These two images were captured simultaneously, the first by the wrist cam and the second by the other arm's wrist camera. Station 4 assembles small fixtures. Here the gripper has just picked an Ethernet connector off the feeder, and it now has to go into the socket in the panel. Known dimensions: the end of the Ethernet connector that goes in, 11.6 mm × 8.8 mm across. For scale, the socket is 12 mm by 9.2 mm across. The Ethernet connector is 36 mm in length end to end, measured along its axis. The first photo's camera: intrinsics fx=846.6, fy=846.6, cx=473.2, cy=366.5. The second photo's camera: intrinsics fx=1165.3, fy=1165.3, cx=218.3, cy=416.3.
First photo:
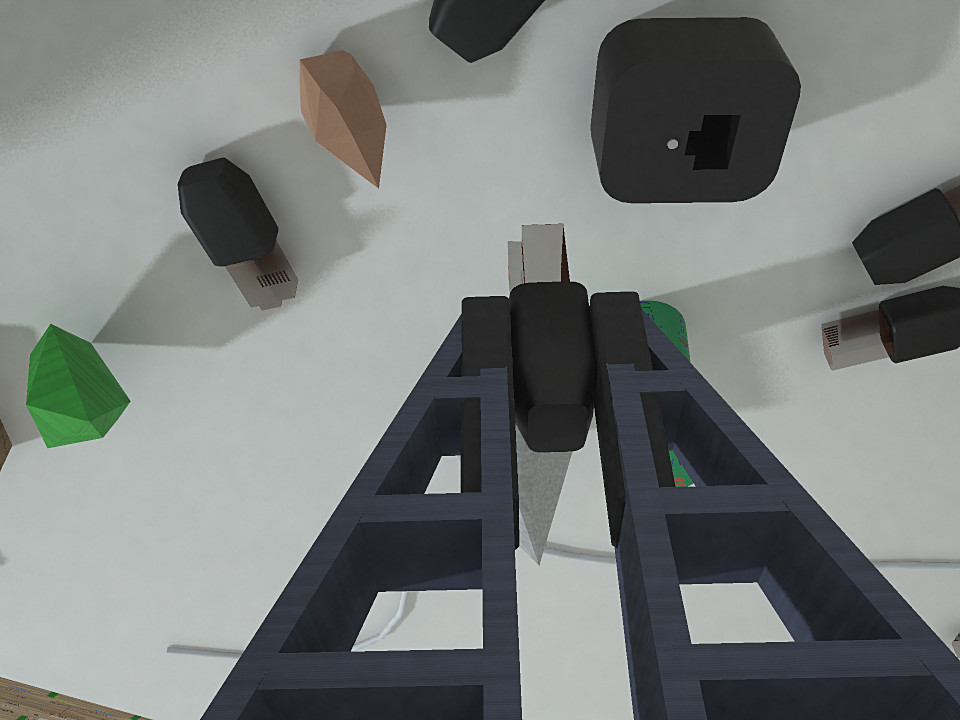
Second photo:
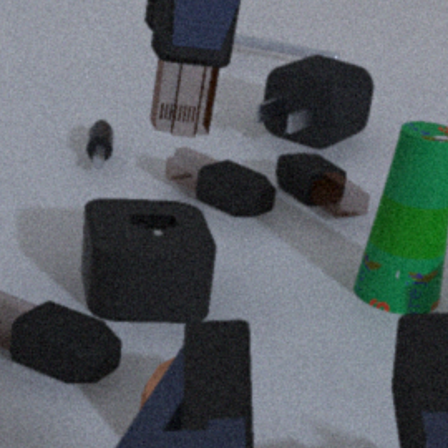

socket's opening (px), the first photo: (716, 143)
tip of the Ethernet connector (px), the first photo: (541, 251)
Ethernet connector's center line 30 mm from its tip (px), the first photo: (554, 393)
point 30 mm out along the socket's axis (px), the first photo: (753, 236)
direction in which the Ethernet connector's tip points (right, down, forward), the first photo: [0.00, -0.75, 0.66]
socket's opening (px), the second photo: (153, 220)
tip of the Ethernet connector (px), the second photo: (178, 128)
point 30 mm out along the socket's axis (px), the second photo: (163, 103)
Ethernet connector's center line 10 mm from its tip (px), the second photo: (186, 81)
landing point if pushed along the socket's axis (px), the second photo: (163, 283)
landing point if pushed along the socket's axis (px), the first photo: (528, 134)
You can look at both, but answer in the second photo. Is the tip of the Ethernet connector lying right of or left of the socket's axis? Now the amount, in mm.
right, 4 mm
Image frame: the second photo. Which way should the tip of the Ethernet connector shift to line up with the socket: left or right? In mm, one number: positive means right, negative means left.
-4
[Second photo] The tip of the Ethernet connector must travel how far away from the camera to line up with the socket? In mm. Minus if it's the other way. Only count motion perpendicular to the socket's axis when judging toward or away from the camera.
37
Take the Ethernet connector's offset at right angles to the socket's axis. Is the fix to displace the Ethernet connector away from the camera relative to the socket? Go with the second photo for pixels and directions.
Yes
